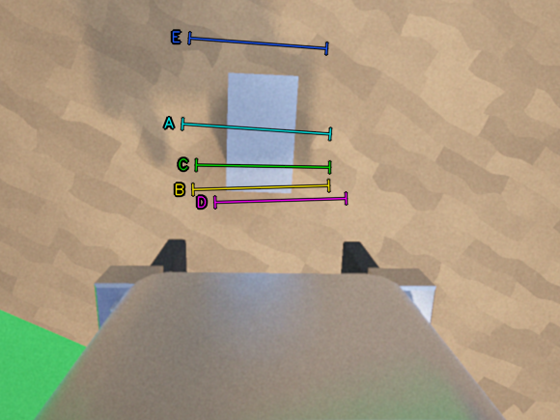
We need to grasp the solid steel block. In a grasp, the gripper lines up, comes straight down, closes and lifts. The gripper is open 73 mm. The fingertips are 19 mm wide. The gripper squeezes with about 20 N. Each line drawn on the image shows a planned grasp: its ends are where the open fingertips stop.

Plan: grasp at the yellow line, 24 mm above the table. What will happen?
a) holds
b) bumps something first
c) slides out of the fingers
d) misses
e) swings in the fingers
a
